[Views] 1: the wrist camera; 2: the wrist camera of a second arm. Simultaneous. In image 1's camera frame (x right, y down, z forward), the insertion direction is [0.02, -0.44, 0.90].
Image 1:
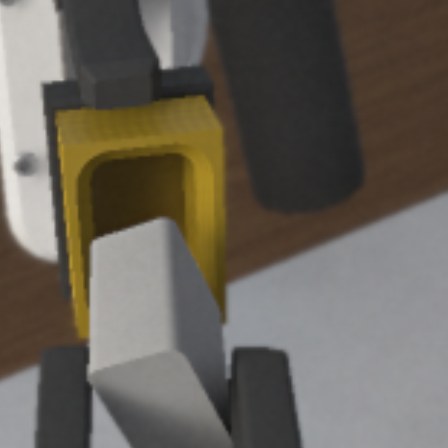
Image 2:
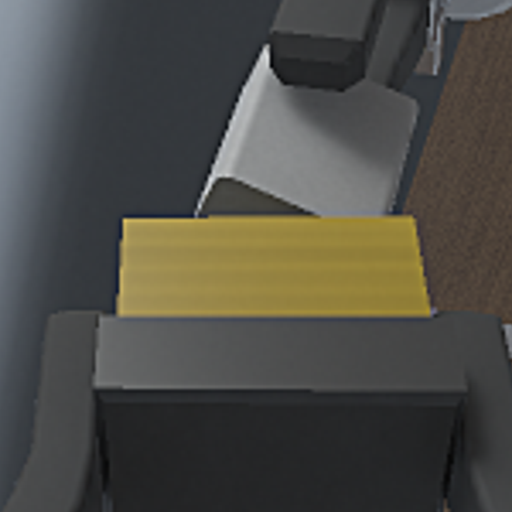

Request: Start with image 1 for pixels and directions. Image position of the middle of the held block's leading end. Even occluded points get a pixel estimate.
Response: (156, 281)
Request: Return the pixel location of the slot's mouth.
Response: (147, 238)
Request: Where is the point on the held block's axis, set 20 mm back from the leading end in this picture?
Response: (162, 403)
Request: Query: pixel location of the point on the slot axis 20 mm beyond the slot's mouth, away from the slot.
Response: (169, 310)
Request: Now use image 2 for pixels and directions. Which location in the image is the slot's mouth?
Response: (263, 290)
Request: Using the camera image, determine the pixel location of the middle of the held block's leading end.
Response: (283, 237)
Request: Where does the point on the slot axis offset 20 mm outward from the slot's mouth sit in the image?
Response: (257, 164)
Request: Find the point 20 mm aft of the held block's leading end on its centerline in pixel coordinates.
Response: (325, 110)
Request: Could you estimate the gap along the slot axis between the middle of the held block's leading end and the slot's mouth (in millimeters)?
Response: 7.9 mm
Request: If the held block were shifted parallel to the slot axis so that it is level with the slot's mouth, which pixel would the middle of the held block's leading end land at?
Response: (287, 290)
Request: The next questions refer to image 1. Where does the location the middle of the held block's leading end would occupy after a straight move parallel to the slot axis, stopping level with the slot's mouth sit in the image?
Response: (148, 254)
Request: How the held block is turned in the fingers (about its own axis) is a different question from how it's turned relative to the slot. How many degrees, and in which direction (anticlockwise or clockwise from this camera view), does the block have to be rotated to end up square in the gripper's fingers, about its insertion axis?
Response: 23°, clockwise
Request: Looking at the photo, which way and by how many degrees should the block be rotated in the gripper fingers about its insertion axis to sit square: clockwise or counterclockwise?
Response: clockwise, 23°
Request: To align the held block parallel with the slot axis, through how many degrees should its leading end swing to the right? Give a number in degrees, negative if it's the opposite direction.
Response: -9
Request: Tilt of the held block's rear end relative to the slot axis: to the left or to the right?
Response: left
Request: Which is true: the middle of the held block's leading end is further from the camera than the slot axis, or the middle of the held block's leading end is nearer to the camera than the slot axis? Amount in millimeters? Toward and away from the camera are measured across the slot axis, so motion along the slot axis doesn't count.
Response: further, 2.3 mm
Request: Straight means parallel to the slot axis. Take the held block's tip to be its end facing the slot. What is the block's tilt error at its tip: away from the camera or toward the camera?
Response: The tip is off by 14° toward the camera.
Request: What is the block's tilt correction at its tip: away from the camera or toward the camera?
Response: The tip needs 14° away from the camera.
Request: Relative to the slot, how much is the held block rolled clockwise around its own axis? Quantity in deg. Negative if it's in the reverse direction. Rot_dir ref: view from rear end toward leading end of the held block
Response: -20
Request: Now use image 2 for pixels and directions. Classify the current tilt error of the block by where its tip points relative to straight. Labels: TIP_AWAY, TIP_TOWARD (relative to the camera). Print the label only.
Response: TIP_AWAY
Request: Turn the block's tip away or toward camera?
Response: toward
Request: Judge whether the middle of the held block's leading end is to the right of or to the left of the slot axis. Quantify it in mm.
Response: right, 2.3 mm
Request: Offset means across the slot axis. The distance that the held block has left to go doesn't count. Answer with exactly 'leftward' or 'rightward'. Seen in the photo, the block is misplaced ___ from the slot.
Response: rightward
